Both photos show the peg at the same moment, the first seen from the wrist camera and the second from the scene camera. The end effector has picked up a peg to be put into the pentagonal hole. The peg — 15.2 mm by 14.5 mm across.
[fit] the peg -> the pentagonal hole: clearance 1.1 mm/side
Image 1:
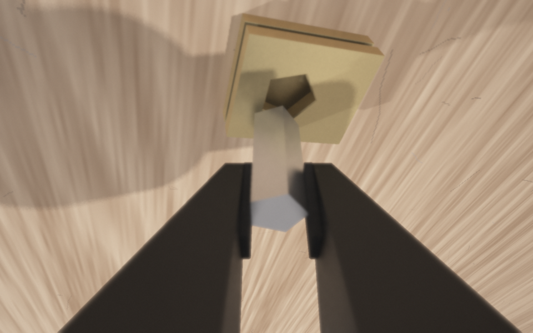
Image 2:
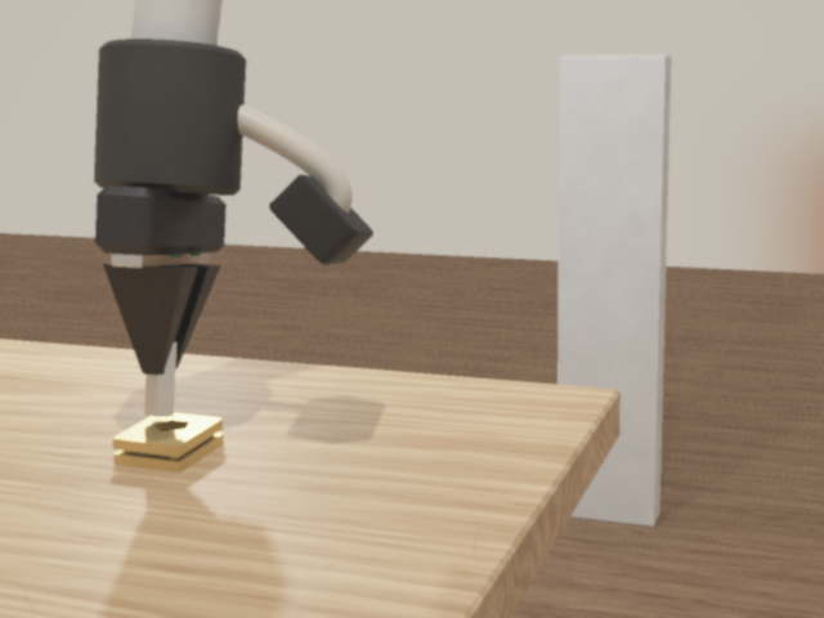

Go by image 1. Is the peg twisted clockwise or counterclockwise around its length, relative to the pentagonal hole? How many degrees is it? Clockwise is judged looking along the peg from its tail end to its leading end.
14° counterclockwise
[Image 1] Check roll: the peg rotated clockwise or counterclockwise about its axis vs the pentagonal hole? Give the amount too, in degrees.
14° counterclockwise
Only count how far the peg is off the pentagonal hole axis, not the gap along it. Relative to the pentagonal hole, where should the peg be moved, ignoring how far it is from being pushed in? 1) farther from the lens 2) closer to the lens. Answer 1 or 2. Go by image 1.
2
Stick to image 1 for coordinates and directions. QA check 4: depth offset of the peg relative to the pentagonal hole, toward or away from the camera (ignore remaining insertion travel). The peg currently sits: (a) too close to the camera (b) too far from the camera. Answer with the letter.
b
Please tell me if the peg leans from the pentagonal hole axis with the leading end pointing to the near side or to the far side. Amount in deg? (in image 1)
6° to the far side
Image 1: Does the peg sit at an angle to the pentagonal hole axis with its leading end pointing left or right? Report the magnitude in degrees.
9° right
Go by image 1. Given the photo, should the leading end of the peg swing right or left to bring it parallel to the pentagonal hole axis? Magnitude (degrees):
9° left
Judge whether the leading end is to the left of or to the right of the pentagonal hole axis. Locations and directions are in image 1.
Left
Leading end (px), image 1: [274, 125]
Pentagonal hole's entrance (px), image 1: [289, 97]
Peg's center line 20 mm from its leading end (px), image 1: [275, 166]
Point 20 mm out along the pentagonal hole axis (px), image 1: [305, 138]
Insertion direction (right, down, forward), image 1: [-0.19, -0.71, 0.68]
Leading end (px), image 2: [160, 415]
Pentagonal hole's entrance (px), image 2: [172, 425]
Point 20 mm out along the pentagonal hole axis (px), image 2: [169, 387]
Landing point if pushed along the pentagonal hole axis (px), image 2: [160, 421]
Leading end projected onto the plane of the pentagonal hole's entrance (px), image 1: [272, 118]
